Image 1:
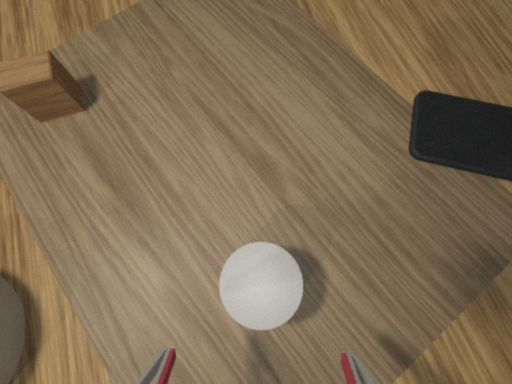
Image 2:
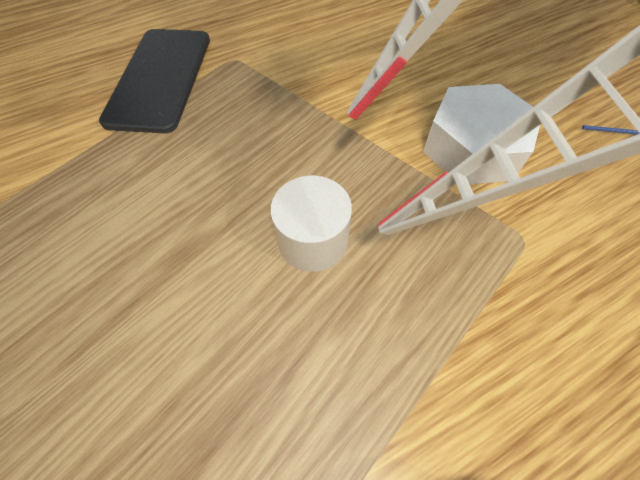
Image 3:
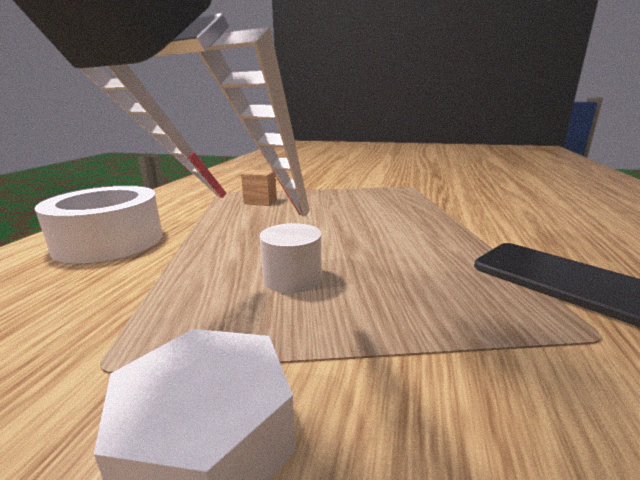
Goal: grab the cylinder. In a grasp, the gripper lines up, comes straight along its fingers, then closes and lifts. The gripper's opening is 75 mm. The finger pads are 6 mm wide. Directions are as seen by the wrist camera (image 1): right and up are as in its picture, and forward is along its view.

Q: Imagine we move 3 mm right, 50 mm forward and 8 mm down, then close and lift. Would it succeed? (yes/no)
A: no

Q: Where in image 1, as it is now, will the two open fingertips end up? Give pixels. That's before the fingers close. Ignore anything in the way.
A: [202, 321] and [321, 324]

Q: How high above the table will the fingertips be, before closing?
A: 24 mm

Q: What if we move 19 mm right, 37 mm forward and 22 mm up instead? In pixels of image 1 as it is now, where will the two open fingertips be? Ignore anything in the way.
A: [226, 278] and [354, 281]

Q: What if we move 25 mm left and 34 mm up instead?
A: [121, 277] and [286, 281]
